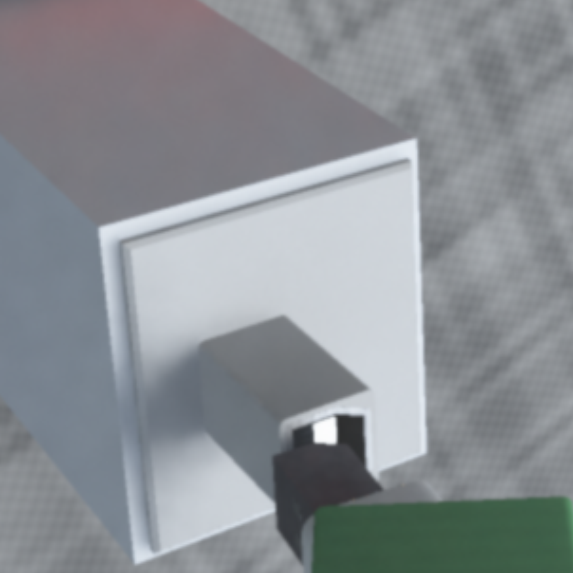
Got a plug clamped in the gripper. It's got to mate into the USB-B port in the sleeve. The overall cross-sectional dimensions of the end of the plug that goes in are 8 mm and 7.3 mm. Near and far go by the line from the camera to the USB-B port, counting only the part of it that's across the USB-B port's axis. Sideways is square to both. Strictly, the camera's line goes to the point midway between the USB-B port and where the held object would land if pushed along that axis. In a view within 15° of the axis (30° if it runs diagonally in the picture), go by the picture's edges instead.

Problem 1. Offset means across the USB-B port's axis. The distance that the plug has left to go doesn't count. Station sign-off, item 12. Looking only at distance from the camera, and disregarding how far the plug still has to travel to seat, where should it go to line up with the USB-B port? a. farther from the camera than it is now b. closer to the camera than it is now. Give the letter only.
a
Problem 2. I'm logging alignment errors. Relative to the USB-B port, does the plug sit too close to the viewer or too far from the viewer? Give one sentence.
It sits too close to the viewer.
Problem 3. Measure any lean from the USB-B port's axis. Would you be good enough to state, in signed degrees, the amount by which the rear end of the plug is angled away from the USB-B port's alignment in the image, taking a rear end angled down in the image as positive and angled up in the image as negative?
+5°
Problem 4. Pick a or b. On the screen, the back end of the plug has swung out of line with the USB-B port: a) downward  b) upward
a
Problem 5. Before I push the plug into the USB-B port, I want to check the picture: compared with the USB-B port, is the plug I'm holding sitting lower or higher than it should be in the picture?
lower
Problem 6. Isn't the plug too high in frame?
No
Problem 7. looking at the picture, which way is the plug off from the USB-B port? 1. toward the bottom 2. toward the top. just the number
1
